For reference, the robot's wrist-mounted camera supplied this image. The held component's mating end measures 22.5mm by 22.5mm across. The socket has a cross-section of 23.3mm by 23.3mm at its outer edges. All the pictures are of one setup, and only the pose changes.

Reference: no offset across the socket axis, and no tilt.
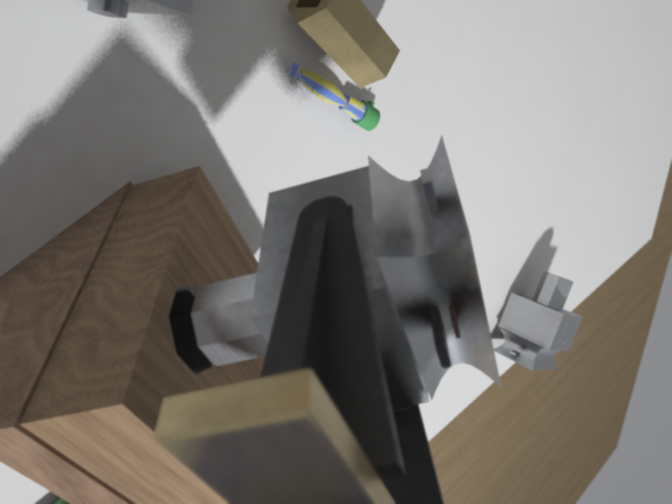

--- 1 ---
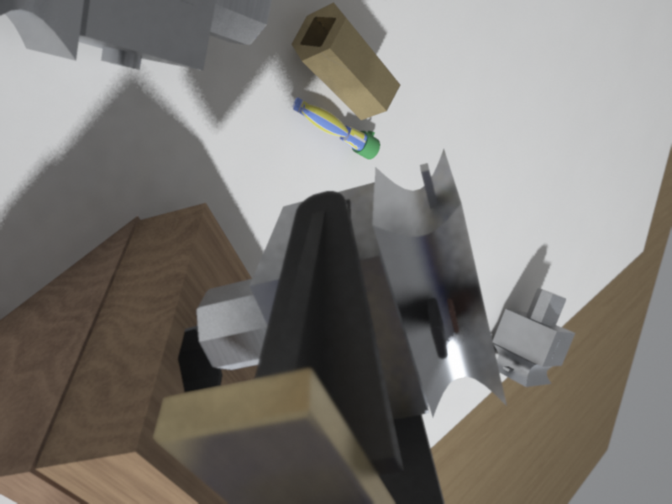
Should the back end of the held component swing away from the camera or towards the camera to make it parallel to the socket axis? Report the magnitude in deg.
away, 1 degree

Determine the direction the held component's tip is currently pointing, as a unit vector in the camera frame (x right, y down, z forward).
[-0.95, 0.23, 0.20]

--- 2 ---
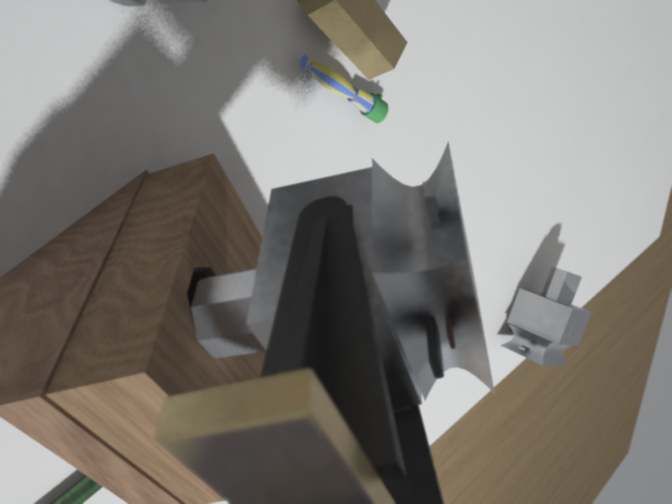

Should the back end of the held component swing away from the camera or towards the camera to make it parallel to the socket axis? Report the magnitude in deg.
away, 2 degrees

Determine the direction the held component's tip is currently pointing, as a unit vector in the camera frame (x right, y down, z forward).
[-0.96, 0.17, 0.24]

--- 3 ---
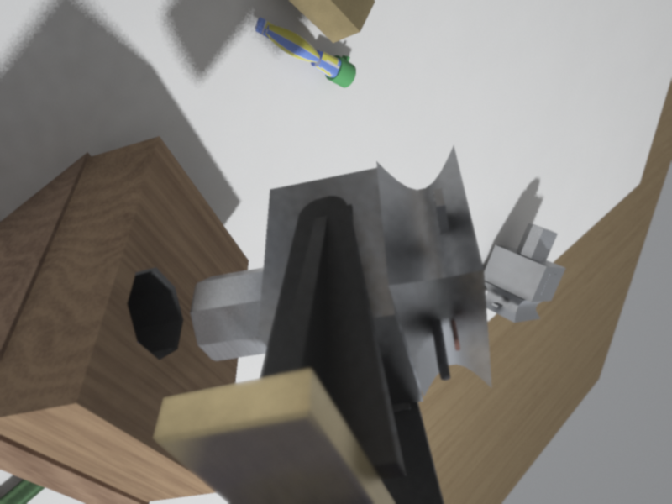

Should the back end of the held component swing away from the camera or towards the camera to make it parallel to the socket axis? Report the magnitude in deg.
towards, 2 degrees

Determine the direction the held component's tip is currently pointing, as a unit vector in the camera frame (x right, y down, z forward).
[-0.97, 0.17, 0.17]

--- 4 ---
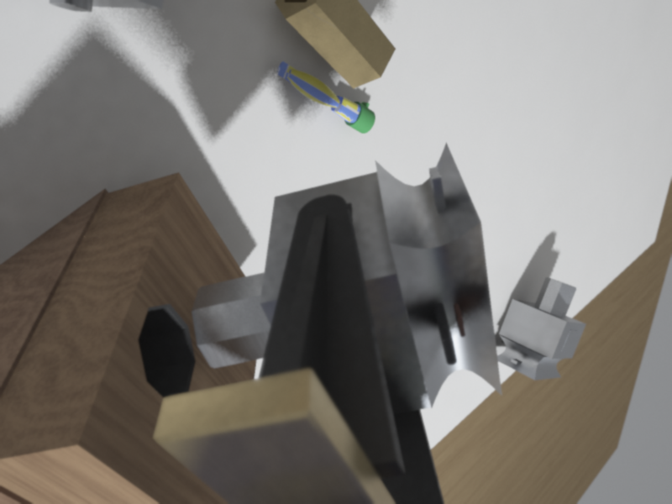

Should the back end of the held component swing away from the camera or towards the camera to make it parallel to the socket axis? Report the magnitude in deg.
towards, 4 degrees

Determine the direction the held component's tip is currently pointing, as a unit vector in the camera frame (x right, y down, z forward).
[-0.97, 0.22, 0.13]

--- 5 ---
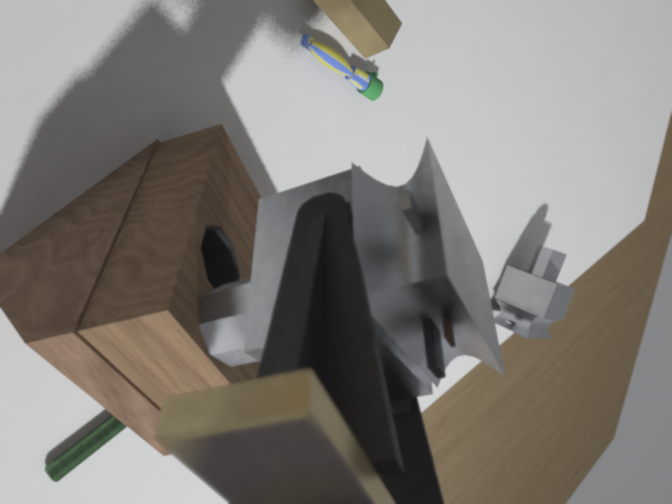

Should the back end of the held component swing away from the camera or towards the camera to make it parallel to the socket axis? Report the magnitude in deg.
away, 8 degrees

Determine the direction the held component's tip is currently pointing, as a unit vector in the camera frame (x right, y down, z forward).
[-0.91, 0.25, 0.34]

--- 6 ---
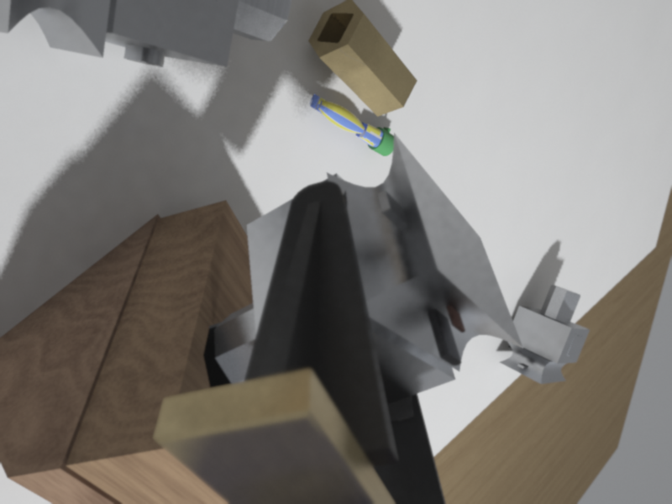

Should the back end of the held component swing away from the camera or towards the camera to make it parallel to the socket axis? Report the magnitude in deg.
away, 13 degrees

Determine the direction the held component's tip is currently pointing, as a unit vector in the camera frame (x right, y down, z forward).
[-0.83, 0.42, 0.37]

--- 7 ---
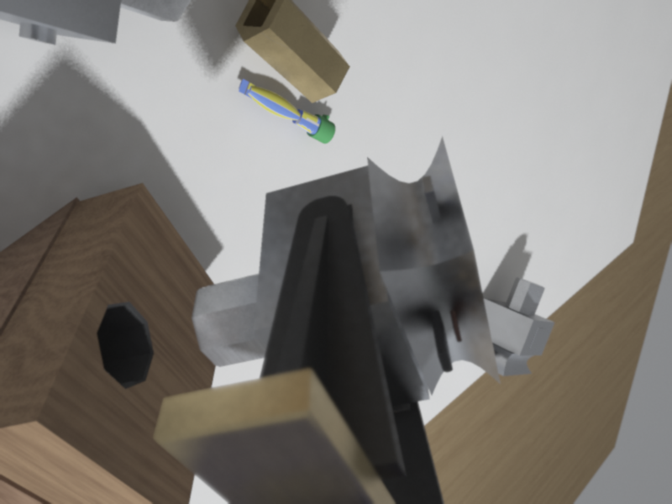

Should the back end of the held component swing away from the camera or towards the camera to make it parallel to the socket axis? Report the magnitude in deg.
0 degrees

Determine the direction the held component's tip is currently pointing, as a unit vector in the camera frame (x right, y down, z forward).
[-0.95, 0.23, 0.20]
